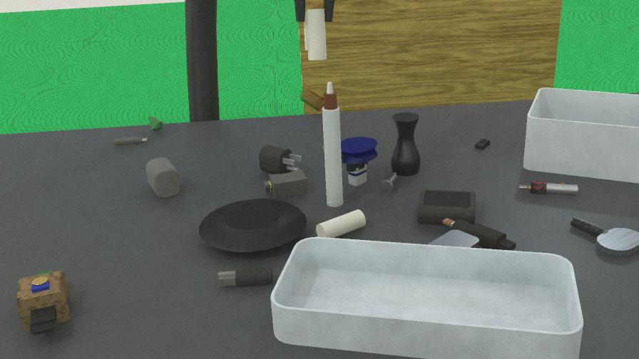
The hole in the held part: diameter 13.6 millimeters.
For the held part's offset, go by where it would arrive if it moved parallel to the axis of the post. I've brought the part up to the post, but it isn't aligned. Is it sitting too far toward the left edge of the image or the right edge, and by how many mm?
The left edge, 10 mm

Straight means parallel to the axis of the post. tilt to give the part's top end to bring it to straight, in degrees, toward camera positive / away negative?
+12°

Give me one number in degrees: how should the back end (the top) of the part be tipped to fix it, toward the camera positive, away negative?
+12°
